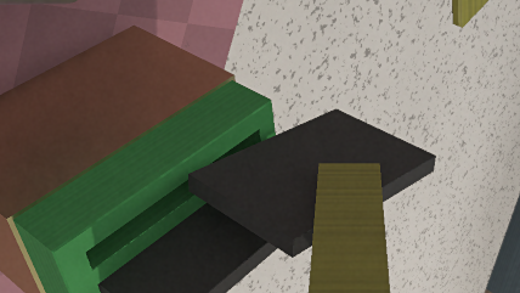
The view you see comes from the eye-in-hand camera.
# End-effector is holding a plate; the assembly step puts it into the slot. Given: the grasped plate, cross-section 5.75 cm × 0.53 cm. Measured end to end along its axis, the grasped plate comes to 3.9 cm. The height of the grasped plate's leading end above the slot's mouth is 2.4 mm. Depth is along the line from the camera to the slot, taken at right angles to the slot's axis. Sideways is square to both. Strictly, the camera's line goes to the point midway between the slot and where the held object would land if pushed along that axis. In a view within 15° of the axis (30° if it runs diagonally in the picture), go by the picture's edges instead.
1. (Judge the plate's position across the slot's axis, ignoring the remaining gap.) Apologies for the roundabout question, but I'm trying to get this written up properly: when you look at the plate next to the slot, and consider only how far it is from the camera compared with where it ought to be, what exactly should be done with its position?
Move it closer to the camera
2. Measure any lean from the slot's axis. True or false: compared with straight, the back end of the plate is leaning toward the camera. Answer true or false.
true
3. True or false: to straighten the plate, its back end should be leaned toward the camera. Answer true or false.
false
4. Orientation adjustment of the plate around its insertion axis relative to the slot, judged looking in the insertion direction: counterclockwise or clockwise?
counterclockwise
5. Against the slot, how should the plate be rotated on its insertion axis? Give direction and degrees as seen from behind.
Anticlockwise 12°
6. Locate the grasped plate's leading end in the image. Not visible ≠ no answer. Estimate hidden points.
(268, 145)
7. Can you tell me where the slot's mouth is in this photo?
(182, 194)
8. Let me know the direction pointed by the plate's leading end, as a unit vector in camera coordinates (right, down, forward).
[-0.75, -0.37, 0.54]
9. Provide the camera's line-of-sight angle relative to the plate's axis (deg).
52 degrees
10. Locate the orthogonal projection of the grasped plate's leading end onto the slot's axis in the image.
(188, 198)
